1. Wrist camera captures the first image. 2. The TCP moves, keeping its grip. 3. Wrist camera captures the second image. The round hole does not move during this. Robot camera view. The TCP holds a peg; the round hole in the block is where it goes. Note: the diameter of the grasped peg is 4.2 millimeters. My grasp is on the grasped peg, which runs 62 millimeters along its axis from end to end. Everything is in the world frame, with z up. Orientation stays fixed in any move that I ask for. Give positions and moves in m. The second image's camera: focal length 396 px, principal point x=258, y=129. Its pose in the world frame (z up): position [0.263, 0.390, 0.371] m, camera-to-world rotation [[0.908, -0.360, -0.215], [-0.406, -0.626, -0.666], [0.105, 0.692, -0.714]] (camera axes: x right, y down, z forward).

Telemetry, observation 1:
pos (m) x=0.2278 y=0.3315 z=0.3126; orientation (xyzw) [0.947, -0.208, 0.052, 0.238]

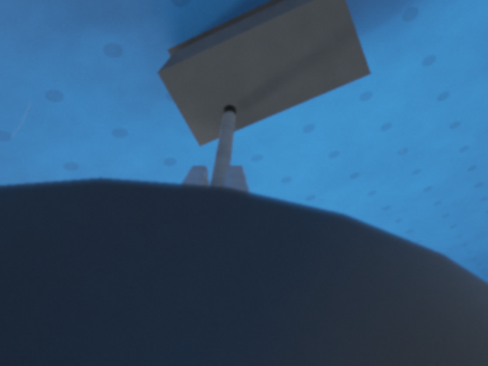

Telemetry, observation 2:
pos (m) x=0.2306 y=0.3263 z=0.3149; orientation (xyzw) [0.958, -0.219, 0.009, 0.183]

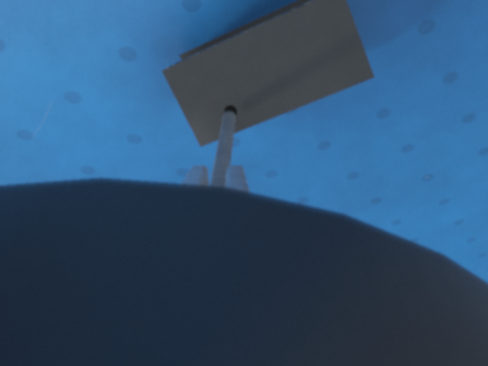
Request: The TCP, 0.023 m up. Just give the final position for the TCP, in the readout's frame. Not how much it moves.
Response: x=0.2306 y=0.3263 z=0.3379
